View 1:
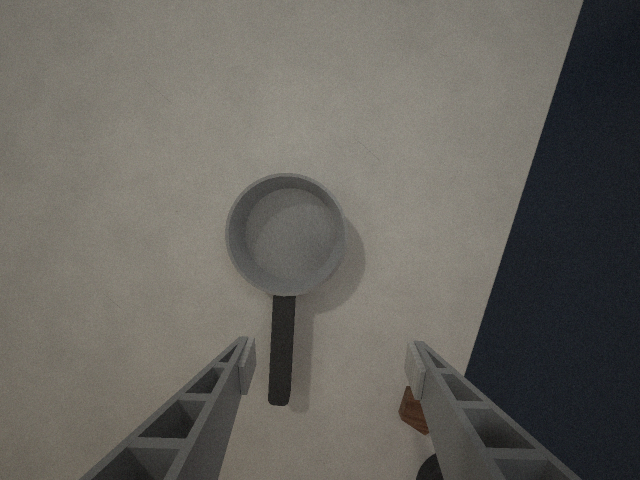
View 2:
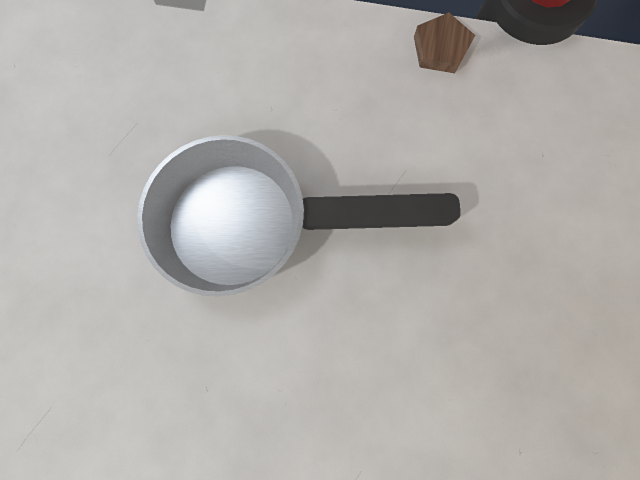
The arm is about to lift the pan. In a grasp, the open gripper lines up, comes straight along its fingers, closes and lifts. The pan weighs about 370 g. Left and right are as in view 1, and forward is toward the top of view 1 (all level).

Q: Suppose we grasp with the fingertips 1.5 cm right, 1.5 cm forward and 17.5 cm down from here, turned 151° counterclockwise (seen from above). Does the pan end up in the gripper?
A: No.
